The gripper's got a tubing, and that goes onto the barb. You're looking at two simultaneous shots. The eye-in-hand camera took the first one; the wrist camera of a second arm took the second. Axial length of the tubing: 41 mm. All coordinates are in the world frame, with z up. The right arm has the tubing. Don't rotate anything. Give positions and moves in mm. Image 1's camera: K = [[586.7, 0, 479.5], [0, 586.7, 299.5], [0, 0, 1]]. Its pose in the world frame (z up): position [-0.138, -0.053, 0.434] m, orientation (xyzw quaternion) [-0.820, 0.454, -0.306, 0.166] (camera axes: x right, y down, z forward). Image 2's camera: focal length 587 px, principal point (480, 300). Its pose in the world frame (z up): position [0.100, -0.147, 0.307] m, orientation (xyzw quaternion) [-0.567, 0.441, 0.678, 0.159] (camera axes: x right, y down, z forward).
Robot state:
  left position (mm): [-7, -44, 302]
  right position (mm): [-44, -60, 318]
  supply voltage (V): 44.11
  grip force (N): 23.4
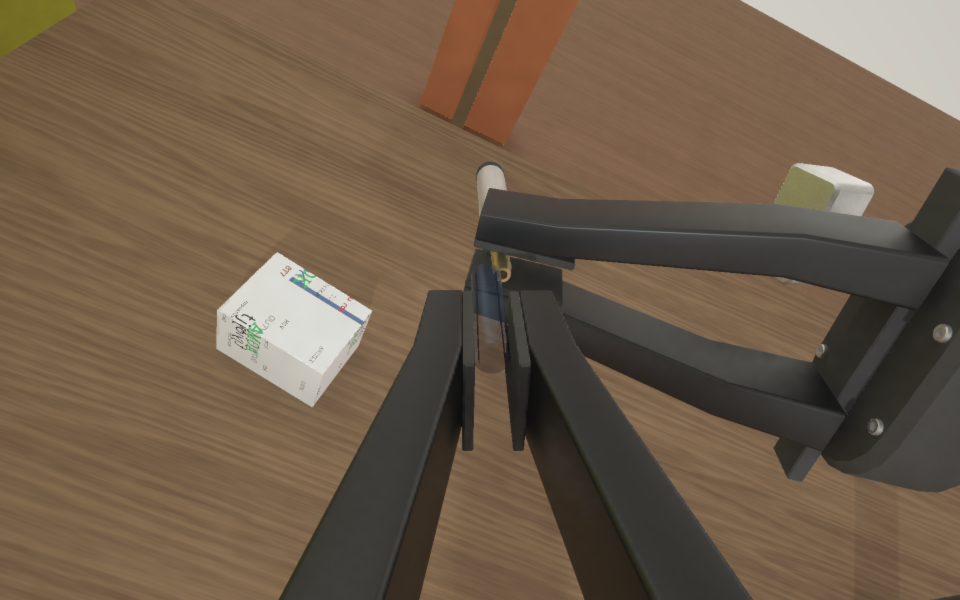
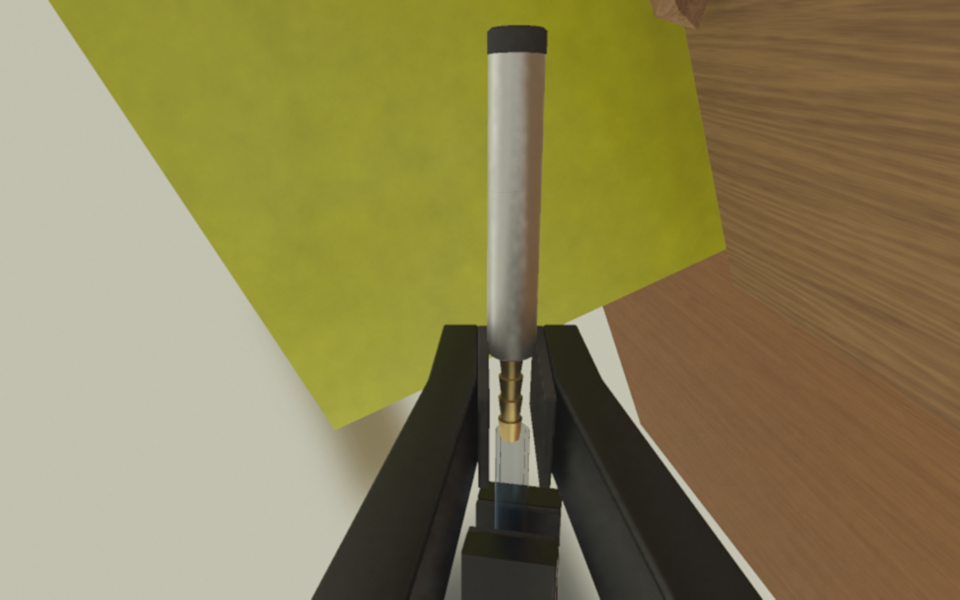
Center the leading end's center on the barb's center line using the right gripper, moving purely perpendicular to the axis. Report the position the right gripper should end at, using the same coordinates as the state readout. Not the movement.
[-42, -64, 320]
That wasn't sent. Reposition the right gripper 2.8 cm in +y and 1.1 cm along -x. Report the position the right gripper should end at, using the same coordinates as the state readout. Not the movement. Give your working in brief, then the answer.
Now at [-44, -60, 318]
Move by [-11, 28, 0]
x: -44 - 11 = -55
y: -60 + 28 = -32
z: 318 + 0 = 318
Answer: [-55, -32, 318]
